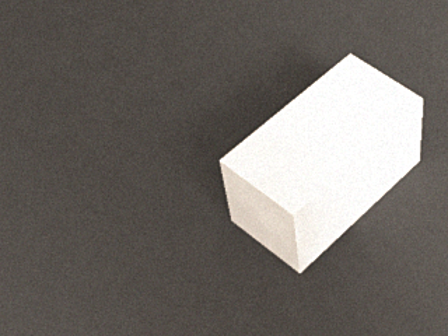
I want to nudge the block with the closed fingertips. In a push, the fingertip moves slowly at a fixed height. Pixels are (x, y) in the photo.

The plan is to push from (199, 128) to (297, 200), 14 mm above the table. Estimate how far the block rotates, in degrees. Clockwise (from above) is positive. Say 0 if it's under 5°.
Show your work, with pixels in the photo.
In the photo, it goes mostly right.
The center of mass is at (325, 160). Projected to the push's height, it's at (326, 170).
The push's line passes below the center of mass.
Pushing right, below the center of mass, turns it counterclockwise.
Answer: -38
